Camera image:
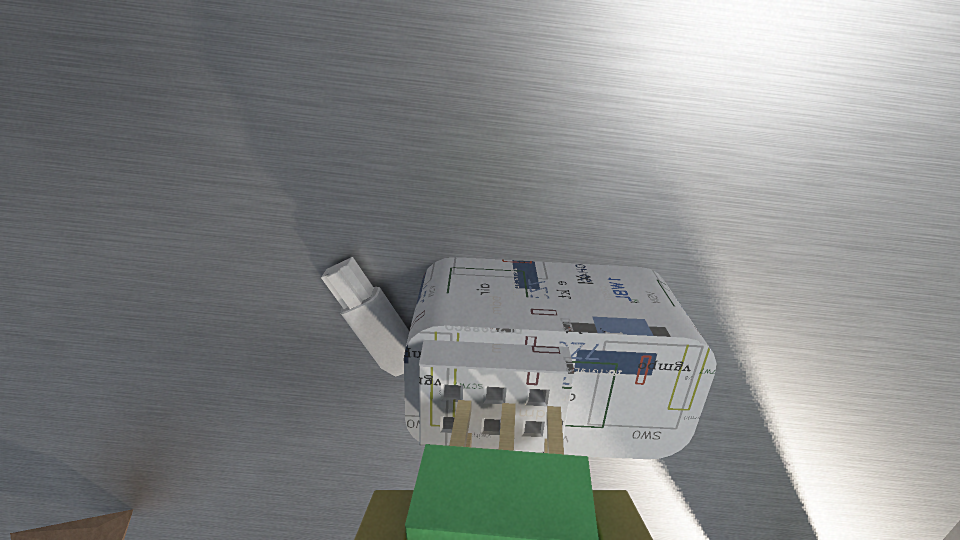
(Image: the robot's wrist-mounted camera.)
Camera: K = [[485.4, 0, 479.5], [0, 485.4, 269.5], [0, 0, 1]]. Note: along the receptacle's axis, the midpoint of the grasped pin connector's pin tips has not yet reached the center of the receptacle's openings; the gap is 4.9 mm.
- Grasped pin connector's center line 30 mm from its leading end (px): [502, 524]
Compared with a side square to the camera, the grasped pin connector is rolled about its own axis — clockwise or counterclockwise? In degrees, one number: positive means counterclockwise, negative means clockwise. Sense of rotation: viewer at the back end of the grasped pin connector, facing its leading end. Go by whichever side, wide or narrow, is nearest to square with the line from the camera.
+1.2
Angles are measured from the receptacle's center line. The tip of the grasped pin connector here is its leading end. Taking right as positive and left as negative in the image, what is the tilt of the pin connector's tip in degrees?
4.9°
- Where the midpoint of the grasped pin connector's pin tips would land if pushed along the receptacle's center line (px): [507, 411]
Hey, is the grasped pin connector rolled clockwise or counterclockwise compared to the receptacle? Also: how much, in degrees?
Counterclockwise, 3.1 deg
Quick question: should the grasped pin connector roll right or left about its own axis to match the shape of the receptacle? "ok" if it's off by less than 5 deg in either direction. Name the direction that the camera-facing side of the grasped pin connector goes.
ok
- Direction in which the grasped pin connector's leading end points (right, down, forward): [0.10, -0.46, 0.88]
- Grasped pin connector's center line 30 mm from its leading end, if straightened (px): [513, 525]
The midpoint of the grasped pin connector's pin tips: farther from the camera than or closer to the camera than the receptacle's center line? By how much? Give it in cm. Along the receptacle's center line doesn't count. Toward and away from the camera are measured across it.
Farther, 0.03 cm
